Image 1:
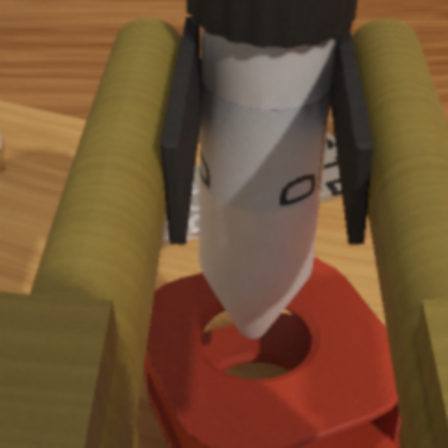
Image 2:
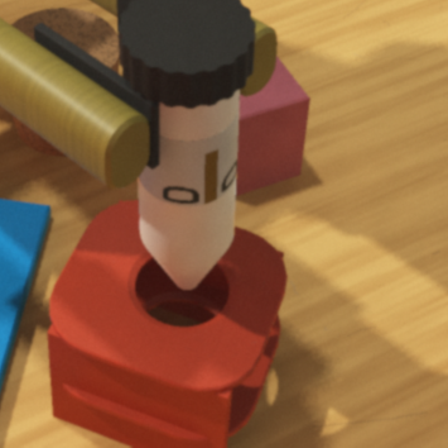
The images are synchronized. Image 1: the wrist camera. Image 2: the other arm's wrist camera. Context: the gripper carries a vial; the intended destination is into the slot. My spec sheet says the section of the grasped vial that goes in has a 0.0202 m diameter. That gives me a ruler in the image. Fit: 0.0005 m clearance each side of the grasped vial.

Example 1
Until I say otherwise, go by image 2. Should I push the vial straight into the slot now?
Not yet. Shift the vial 1.0 mm left. Then slide it straight in.
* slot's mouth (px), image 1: (256, 335)
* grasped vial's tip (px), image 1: (252, 329)
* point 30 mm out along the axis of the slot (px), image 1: (256, 216)
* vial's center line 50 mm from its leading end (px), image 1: (264, 109)
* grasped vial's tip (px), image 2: (186, 280)
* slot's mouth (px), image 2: (182, 284)
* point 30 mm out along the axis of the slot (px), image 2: (186, 193)
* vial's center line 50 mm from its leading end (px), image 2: (186, 124)
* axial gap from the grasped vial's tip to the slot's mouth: 1.2 mm
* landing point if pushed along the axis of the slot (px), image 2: (186, 284)
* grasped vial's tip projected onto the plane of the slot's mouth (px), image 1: (252, 333)
